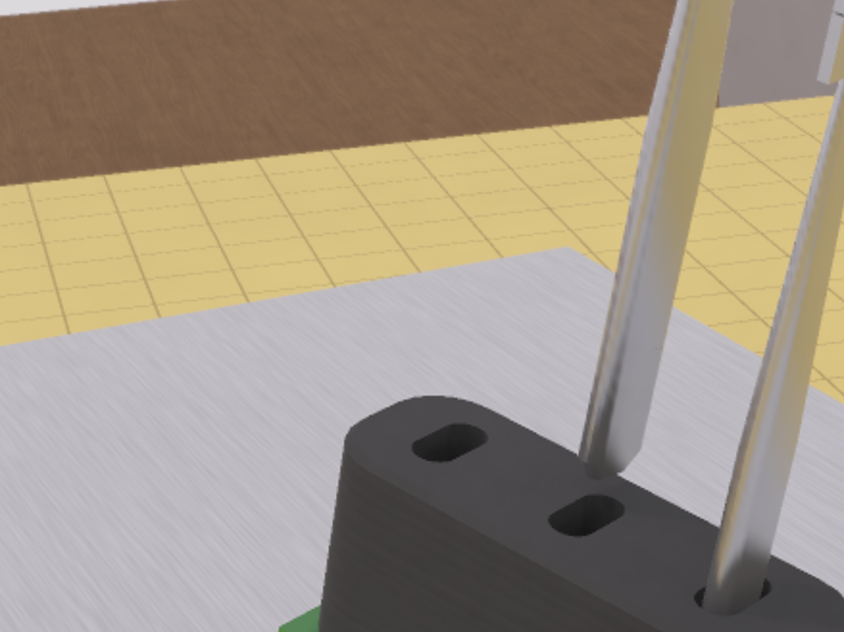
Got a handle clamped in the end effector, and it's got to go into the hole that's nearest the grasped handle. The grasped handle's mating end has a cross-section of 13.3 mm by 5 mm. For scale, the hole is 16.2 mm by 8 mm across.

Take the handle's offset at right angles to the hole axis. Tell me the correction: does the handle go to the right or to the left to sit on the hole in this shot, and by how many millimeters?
To the left, 1.6 millimeters

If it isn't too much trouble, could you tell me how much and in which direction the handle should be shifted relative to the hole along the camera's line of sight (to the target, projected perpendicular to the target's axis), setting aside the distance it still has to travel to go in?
8.6 mm toward the camera

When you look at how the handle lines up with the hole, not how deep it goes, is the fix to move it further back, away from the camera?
No

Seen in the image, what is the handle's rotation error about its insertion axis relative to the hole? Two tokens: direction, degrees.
clockwise 8
